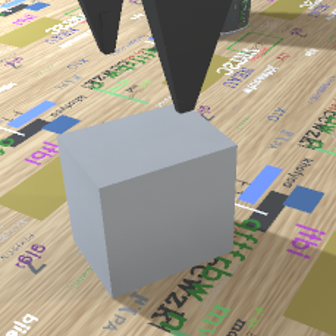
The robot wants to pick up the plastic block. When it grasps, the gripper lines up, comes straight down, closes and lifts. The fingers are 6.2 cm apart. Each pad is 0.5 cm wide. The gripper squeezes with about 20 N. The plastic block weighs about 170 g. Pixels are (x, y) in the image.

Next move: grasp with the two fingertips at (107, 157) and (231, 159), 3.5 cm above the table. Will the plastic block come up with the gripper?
No
